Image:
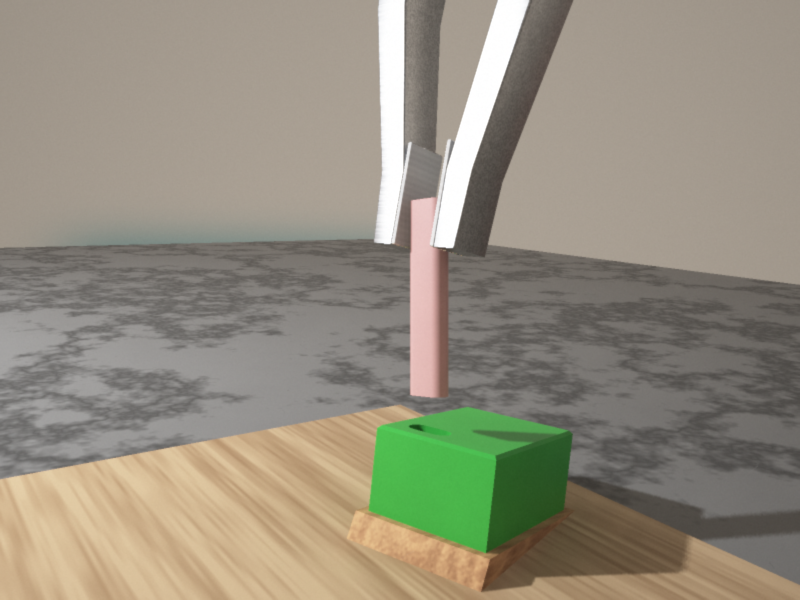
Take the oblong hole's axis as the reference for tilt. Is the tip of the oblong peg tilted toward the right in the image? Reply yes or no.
yes
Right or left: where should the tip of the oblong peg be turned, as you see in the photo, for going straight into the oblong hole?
left
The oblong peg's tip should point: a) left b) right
a
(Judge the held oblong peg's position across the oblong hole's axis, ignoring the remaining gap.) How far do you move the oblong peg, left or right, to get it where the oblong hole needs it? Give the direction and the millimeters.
1.3 mm right
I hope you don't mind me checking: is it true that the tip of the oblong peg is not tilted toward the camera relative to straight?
No
